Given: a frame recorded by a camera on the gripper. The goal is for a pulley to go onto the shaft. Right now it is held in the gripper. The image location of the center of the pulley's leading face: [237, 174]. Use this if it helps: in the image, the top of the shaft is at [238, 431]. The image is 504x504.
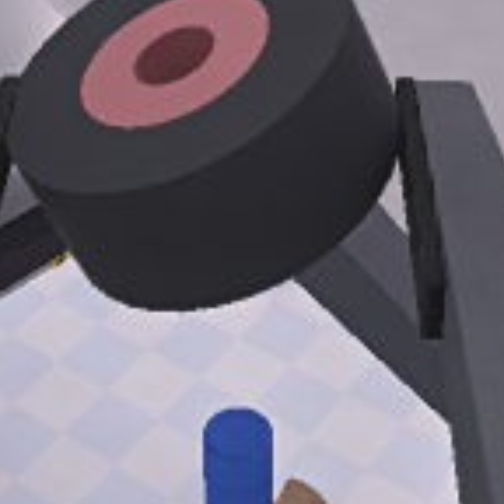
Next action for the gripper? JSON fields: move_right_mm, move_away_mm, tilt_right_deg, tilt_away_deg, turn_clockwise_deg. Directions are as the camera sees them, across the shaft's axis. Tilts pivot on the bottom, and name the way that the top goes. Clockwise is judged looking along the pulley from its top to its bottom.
{"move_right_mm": -0.3, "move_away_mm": -9.1, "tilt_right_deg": 22, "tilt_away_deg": 2, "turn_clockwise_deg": 0}

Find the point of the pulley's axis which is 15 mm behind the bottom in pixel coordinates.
[187, 80]

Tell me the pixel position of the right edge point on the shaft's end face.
[268, 430]

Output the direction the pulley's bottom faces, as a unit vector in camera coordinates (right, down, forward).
[0.37, 0.81, 0.46]

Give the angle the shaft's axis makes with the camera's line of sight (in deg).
42°

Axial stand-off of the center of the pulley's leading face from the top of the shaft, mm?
31.9 mm

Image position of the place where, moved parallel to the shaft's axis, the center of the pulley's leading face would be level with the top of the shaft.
[239, 374]

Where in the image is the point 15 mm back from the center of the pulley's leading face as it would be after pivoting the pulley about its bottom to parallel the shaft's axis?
[236, 69]

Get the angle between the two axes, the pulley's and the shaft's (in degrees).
22°
